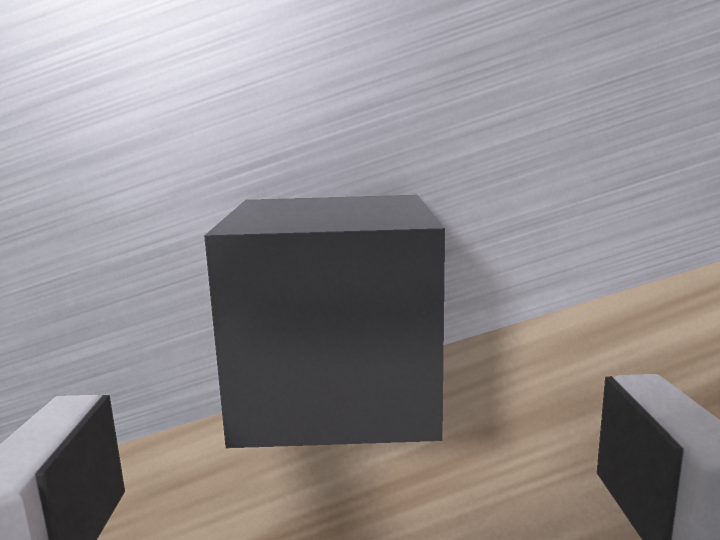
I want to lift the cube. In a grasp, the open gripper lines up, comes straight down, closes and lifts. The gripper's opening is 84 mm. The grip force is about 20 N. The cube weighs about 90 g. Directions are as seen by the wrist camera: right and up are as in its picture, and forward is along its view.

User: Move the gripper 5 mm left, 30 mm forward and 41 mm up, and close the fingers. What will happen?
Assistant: It's held firmly, and lifts cleanly.
